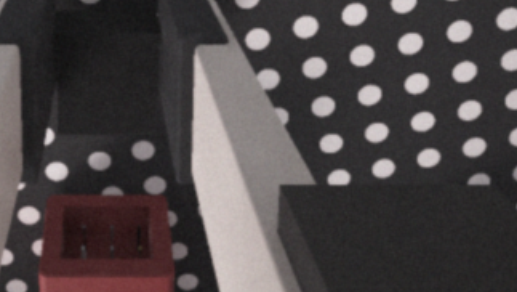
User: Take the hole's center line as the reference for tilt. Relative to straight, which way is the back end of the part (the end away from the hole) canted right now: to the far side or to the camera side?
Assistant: Far side
